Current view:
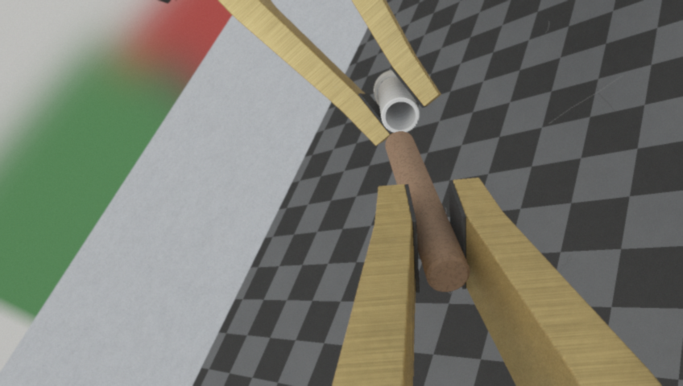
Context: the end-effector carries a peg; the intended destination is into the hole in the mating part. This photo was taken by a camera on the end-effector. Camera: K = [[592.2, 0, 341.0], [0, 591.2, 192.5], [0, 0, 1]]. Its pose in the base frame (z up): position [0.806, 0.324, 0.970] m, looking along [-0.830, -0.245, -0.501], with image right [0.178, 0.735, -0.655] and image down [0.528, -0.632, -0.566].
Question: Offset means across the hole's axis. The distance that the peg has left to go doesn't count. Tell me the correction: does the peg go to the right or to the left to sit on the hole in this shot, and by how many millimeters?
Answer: To the right, 2.8 millimeters

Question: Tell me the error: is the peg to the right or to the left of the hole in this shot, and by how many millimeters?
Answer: To the left, 2.8 millimeters

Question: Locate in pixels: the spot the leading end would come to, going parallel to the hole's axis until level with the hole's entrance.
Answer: [395, 126]

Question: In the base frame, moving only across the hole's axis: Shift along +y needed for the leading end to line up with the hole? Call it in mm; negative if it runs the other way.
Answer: +4.2

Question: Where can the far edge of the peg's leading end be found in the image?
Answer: [402, 154]

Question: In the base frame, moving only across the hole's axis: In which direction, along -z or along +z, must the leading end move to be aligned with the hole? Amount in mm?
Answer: +z, 2.1 mm

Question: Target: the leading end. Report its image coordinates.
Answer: [399, 143]

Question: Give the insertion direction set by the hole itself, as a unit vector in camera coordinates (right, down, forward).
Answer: [0.00, -0.46, 0.89]

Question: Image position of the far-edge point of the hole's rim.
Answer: [403, 129]

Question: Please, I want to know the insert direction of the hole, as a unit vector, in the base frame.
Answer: [-0.98, 0.08, -0.19]

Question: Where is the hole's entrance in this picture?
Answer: [400, 116]

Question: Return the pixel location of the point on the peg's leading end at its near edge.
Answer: [396, 132]

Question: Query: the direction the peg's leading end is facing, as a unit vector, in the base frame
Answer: [-0.99, 0.03, -0.15]

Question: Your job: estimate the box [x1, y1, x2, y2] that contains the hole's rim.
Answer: [385, 101, 415, 130]

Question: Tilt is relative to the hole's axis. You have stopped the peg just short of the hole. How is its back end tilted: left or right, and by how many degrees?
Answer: Right, 3°

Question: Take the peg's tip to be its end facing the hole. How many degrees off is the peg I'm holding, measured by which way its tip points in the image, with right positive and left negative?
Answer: -3°

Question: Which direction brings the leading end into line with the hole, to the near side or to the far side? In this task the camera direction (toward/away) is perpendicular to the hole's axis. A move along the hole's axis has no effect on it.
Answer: near side

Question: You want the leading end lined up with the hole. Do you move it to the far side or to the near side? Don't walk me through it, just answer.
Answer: near side

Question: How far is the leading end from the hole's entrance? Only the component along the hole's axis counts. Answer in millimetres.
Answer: 18.6 mm

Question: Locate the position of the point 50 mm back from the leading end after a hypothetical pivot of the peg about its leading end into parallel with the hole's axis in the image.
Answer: [413, 207]
